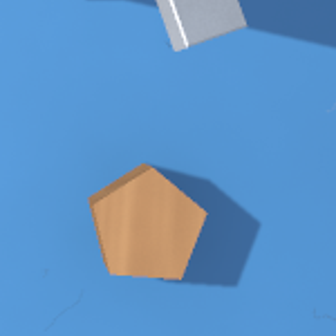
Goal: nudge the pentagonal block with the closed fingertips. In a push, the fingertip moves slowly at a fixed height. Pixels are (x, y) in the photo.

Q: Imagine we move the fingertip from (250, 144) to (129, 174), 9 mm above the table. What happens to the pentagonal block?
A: It slides, and turns counterclockwise by about 35° (seen from above).

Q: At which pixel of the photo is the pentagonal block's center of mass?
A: (144, 223)

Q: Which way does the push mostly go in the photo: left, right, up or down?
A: left
